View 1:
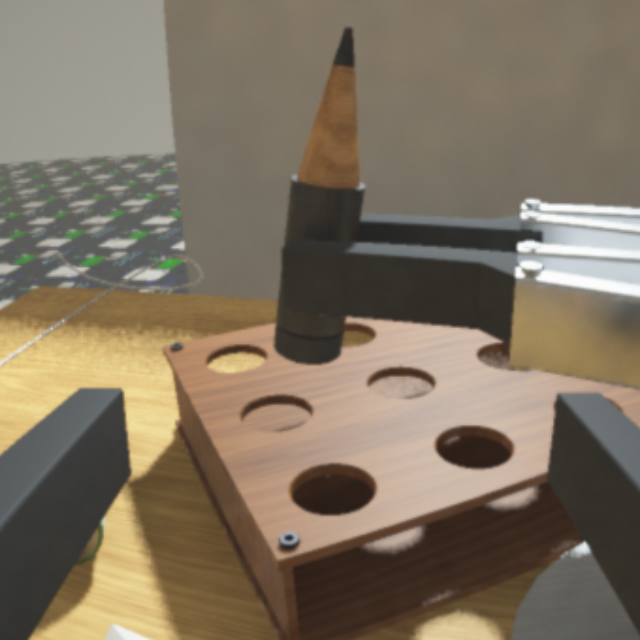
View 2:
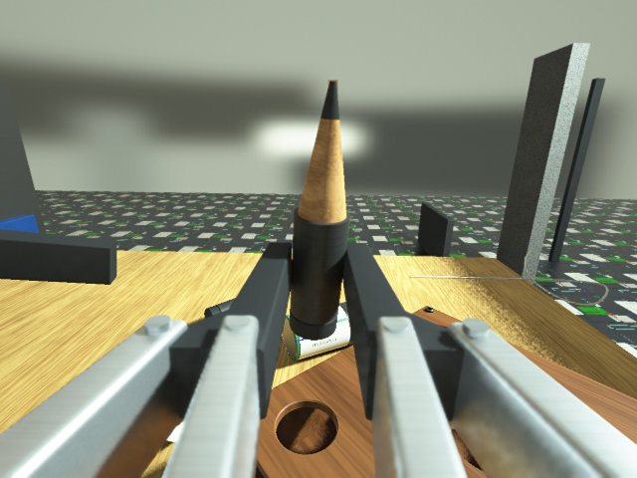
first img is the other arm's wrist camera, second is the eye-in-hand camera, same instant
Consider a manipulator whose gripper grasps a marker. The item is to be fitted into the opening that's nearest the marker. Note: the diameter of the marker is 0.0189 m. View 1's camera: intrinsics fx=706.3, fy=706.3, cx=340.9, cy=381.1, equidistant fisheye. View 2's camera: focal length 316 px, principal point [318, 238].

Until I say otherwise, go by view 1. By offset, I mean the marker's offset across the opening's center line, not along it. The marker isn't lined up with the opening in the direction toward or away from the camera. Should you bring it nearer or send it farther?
Nearer
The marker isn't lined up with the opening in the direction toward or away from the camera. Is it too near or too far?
Too far
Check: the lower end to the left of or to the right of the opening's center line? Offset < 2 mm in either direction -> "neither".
Left
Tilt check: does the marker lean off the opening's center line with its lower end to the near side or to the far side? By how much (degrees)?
Near side, 0.8 degrees
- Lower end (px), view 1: [307, 351]
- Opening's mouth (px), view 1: [332, 488]
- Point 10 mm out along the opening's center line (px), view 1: [331, 461]
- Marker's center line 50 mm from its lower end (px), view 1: [329, 172]
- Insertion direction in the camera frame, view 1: [0.03, 0.88, 0.46]
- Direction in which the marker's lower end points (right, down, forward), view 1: [-0.13, 0.89, 0.44]
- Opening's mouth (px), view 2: [306, 424]
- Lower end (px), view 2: [312, 325]
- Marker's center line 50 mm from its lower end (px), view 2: [322, 207]
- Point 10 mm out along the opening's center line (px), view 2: [306, 405]
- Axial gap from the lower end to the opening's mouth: 44 mm
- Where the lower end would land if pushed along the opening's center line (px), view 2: [312, 411]
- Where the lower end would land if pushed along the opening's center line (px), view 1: [314, 480]
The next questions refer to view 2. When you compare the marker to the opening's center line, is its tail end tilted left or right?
Right
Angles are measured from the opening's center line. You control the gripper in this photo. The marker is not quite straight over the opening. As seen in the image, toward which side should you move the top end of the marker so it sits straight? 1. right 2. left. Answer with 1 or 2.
2
